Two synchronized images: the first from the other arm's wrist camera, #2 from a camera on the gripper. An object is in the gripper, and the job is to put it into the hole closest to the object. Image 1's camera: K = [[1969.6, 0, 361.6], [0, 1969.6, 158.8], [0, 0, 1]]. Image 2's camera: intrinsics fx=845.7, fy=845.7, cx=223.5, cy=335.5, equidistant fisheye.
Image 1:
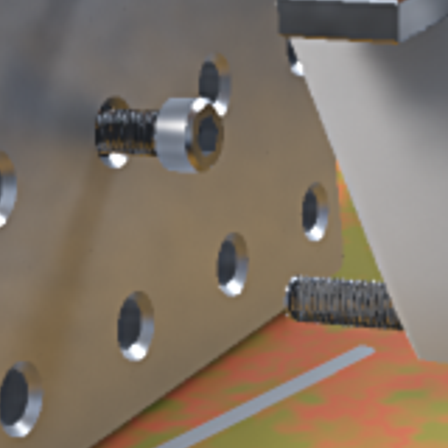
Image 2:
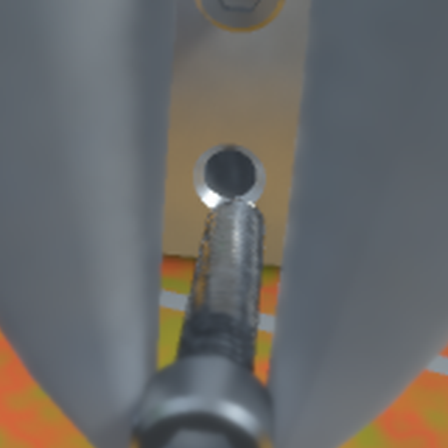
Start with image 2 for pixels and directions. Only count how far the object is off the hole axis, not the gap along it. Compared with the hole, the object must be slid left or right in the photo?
Left
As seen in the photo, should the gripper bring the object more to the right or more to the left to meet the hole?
It should bring it more to the left.
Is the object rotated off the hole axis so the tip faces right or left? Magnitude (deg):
0°
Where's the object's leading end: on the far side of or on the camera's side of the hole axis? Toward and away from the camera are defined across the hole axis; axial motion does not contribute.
Camera's side
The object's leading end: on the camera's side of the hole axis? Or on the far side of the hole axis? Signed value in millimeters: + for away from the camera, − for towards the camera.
-7
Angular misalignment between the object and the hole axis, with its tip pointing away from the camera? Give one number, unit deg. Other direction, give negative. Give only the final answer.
0
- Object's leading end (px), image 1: (294, 298)
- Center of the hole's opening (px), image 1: (136, 325)
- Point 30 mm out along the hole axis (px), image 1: (287, 339)
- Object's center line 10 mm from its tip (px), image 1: (347, 302)
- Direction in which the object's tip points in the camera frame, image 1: [-0.90, -0.04, 0.43]
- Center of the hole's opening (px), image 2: (229, 178)
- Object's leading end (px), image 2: (235, 224)
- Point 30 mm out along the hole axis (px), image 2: (212, 263)
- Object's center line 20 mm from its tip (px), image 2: (223, 303)
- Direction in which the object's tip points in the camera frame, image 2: [0.08, -0.55, 0.83]
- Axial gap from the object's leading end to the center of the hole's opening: 31 mm
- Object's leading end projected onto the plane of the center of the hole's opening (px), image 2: (248, 143)
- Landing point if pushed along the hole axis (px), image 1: (140, 285)
